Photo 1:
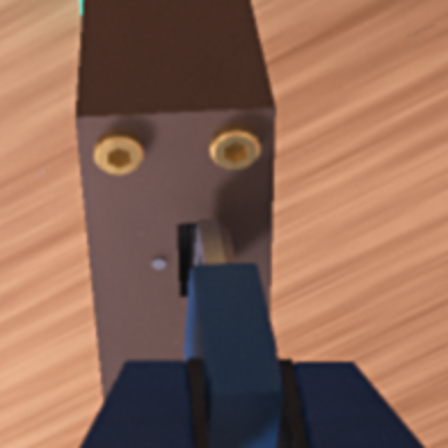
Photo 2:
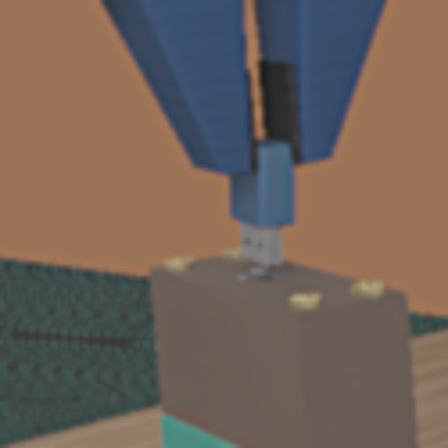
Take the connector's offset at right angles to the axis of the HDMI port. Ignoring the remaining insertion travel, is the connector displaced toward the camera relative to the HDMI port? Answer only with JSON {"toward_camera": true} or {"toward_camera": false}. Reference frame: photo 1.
{"toward_camera": true}
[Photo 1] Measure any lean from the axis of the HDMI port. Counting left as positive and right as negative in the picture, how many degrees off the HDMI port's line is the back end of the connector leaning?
-3°
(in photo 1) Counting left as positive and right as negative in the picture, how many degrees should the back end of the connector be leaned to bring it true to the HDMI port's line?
3°
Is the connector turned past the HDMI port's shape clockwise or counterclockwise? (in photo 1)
clockwise
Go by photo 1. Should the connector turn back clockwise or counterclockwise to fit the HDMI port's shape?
counterclockwise
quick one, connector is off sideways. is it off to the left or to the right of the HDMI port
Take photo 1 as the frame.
to the right
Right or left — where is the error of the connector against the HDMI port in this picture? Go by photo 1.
Right
